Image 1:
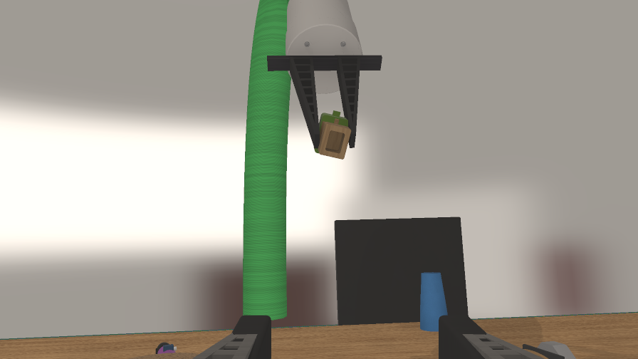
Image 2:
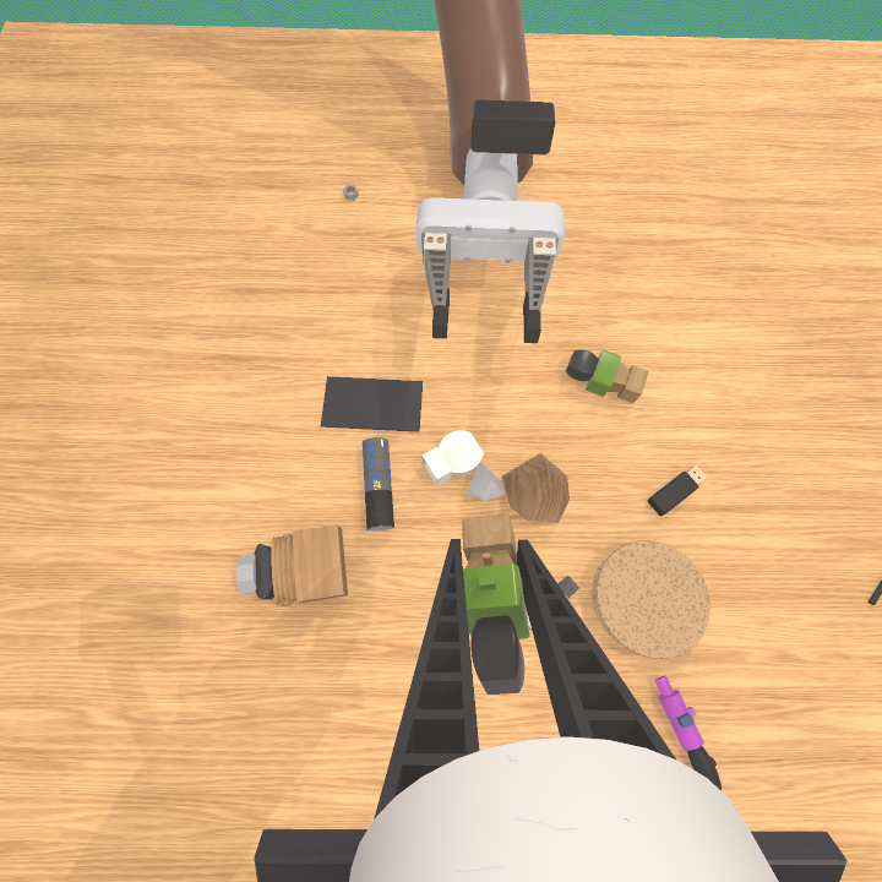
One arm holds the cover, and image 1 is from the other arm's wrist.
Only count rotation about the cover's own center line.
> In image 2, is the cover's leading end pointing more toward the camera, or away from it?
Away
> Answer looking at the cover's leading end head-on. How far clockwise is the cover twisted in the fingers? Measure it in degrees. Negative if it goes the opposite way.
+13.9
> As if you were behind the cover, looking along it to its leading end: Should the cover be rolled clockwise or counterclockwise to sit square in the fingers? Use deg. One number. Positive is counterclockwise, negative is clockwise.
-13.9
